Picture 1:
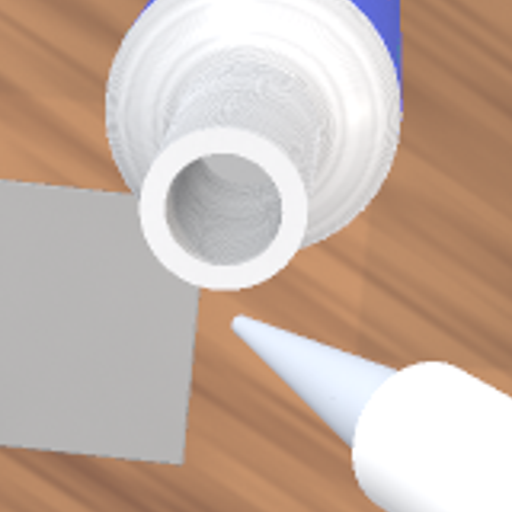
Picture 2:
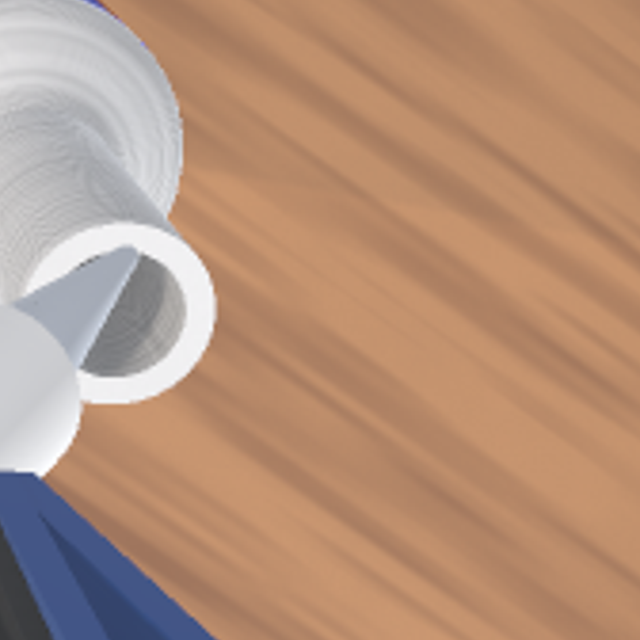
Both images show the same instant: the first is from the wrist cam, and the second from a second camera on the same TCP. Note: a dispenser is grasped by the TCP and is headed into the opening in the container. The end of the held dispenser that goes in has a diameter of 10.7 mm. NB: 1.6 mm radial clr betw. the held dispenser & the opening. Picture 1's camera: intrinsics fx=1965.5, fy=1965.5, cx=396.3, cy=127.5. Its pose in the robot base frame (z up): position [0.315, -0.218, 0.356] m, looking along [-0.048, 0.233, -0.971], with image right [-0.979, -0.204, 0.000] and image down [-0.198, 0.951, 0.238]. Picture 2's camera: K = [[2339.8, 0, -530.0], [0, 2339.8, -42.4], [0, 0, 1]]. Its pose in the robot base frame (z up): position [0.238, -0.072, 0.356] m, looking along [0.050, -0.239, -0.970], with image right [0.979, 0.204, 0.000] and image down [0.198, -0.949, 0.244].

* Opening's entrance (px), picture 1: [223, 210]
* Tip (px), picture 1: [240, 324]
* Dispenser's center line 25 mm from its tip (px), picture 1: [353, 395]
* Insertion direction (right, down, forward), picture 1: [0.00, -0.24, 0.97]
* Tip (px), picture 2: [127, 255]
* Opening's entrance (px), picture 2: [117, 314]
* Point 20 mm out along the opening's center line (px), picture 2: [174, 398]
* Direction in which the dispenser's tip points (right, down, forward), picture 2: [0.54, -0.19, 0.82]
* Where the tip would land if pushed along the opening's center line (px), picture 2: [99, 217]
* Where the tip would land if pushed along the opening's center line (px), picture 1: [246, 295]
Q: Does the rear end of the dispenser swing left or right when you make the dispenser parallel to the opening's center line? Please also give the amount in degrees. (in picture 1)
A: 31.4 degrees left
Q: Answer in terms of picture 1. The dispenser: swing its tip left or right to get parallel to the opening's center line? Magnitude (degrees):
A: 31.4 degrees right
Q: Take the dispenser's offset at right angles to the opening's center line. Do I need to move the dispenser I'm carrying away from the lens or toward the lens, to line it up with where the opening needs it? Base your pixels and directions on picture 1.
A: I need to move it toward the lens.
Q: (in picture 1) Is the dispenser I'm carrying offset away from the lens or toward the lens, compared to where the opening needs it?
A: It's offset away from the lens.
